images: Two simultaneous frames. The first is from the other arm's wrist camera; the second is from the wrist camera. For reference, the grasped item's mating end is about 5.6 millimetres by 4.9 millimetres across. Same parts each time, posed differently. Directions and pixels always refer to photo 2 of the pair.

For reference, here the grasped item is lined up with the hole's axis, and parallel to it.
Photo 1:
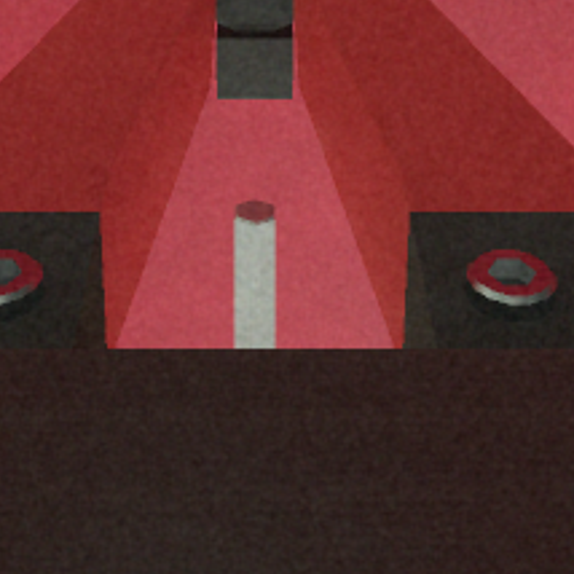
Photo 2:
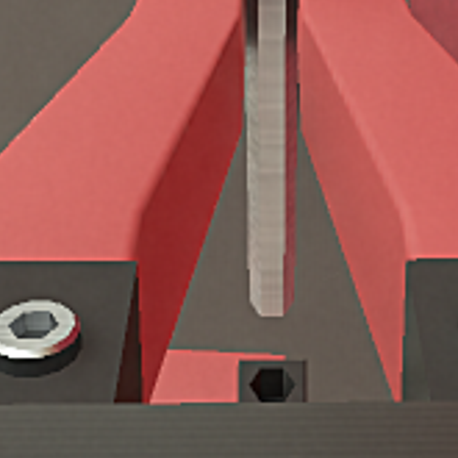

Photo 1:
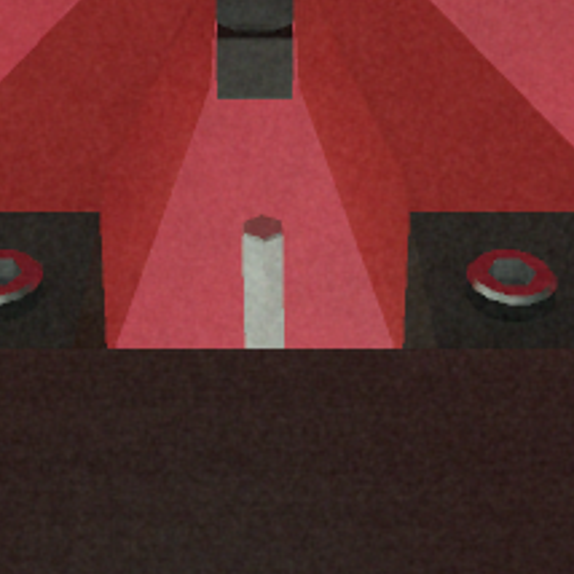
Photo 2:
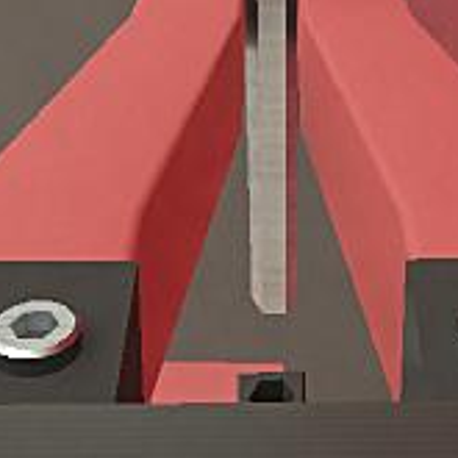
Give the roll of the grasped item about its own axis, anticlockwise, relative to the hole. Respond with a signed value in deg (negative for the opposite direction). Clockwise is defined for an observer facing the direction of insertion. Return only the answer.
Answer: -1
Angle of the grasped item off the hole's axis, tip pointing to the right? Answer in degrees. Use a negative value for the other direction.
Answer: -1
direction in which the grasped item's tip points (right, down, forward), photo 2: [0.00, 0.79, 0.62]

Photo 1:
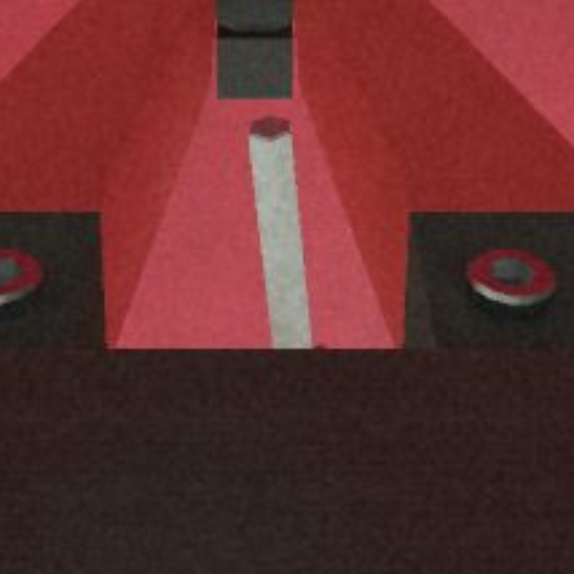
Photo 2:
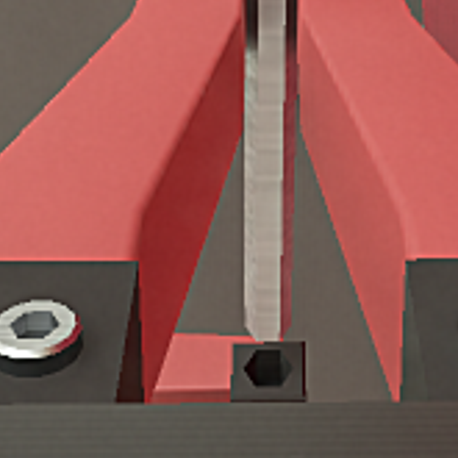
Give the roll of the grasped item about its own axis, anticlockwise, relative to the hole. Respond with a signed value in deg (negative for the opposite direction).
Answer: 0
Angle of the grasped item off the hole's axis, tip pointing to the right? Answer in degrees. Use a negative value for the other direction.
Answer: -2
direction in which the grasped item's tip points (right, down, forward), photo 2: [-0.02, 0.85, 0.53]

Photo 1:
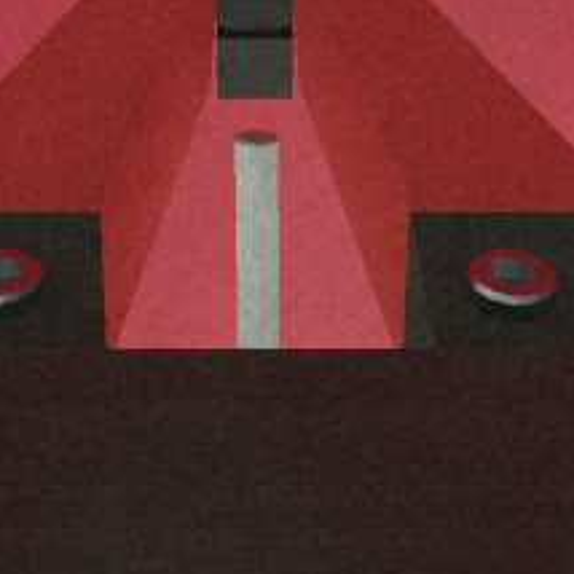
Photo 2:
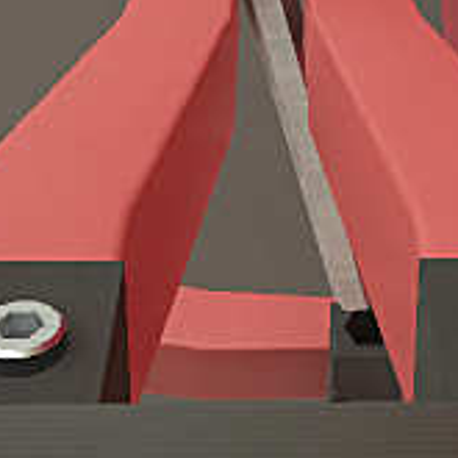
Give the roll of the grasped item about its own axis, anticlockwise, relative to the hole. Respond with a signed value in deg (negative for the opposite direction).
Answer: -1
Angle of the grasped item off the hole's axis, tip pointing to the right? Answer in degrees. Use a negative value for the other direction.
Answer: 12
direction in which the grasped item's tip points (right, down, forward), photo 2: [0.21, 0.78, 0.60]
